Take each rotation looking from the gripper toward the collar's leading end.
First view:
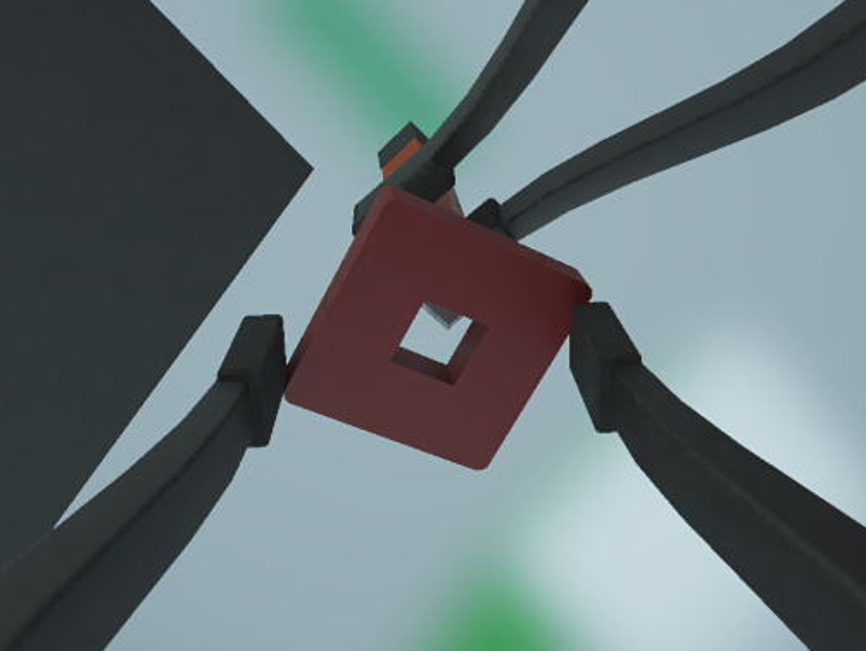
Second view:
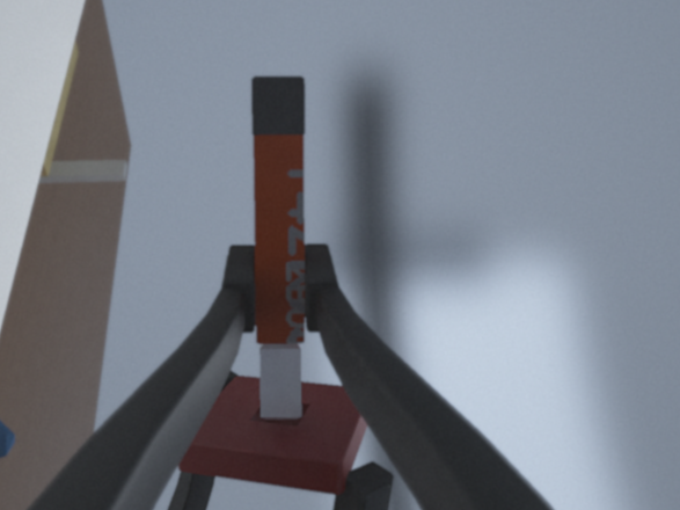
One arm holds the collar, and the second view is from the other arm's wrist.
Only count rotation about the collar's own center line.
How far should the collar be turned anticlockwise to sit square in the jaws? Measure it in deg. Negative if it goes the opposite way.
+30
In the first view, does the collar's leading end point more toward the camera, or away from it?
Away
